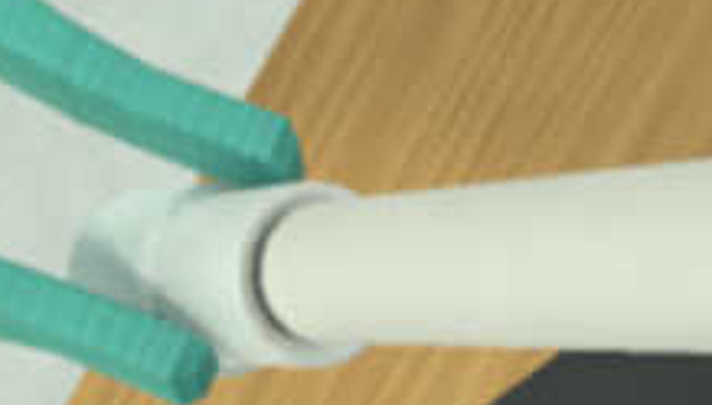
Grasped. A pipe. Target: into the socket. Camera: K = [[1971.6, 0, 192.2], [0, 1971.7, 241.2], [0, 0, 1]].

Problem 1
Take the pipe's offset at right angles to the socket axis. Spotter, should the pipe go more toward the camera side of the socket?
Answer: No

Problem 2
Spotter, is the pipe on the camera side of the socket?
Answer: Yes

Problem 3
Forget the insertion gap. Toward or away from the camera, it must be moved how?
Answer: Away from the camera
